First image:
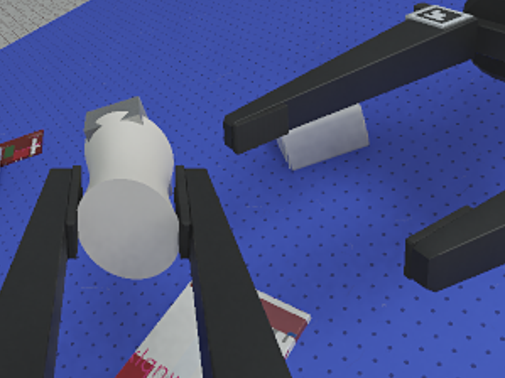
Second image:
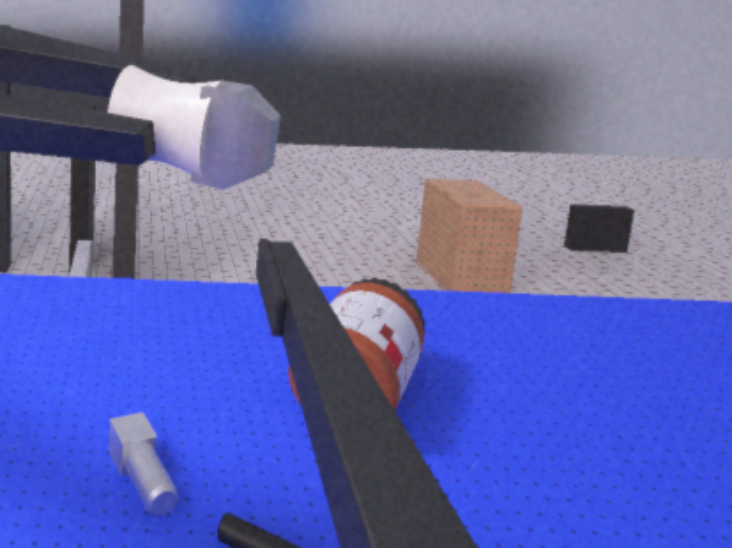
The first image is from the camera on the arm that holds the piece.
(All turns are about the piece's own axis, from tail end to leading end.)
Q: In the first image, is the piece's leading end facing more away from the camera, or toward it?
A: away

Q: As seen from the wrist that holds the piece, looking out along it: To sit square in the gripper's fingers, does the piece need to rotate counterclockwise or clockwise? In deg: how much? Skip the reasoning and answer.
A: clockwise, 20°

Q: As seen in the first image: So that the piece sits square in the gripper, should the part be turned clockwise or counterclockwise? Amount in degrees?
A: clockwise, 20°
